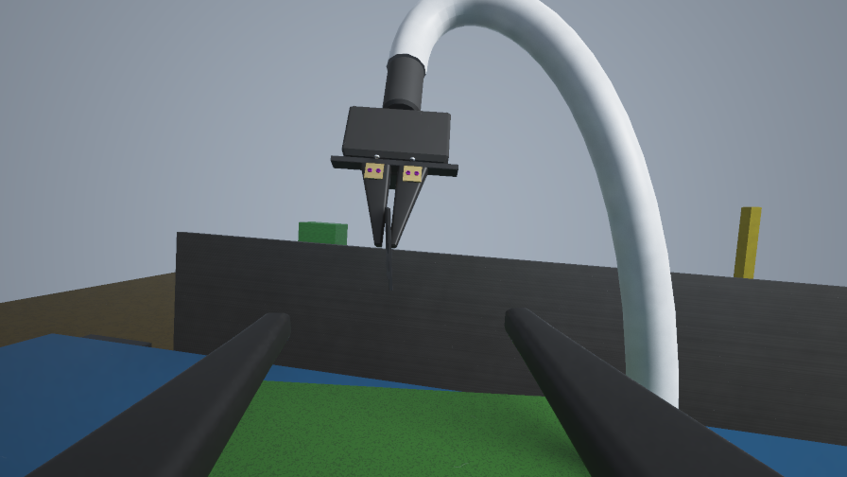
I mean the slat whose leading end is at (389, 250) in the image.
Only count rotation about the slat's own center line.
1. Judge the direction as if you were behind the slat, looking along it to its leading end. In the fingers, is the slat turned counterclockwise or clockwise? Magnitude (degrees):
Clockwise, 5.1°
